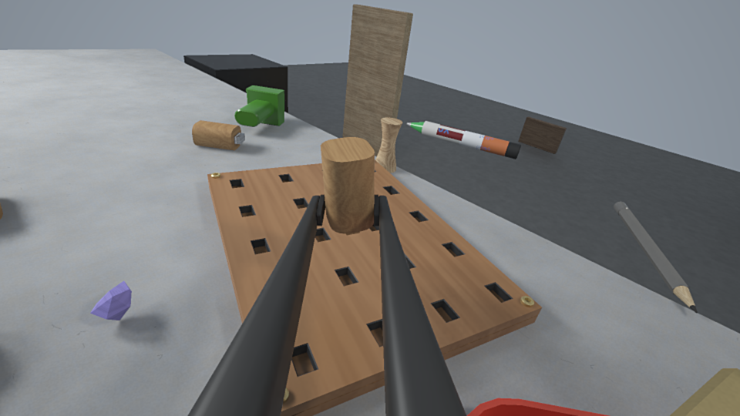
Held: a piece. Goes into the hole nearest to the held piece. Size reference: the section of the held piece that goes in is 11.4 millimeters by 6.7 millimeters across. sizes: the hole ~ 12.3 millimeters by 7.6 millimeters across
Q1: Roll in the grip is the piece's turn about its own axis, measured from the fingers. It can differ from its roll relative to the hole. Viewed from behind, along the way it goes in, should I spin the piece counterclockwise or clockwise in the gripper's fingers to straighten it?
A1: clockwise
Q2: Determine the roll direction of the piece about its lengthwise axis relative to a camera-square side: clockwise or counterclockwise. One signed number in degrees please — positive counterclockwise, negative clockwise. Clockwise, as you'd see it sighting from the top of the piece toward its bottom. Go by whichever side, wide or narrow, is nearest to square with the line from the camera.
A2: 13
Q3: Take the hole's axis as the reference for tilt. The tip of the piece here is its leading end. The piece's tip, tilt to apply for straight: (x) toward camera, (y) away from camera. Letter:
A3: x
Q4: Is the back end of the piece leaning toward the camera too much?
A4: Yes
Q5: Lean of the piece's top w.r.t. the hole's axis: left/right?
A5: Left
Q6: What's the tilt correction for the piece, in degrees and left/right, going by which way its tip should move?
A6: 7° left
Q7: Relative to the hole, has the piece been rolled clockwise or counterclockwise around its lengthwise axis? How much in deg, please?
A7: 9° clockwise
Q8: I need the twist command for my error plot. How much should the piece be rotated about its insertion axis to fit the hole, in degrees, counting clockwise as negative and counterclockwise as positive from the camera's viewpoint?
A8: 9°
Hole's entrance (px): [346, 275]
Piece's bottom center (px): [350, 227]
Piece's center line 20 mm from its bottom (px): [348, 192]
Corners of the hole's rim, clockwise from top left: [335, 270], [348, 267], [357, 281], [344, 285]
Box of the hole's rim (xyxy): [335, 267, 357, 285]
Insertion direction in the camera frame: [-0.11, 0.85, 0.51]
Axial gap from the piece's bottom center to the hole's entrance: 29.9 mm
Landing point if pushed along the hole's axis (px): [345, 274]
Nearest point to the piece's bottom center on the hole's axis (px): [351, 229]
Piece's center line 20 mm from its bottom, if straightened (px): [353, 191]
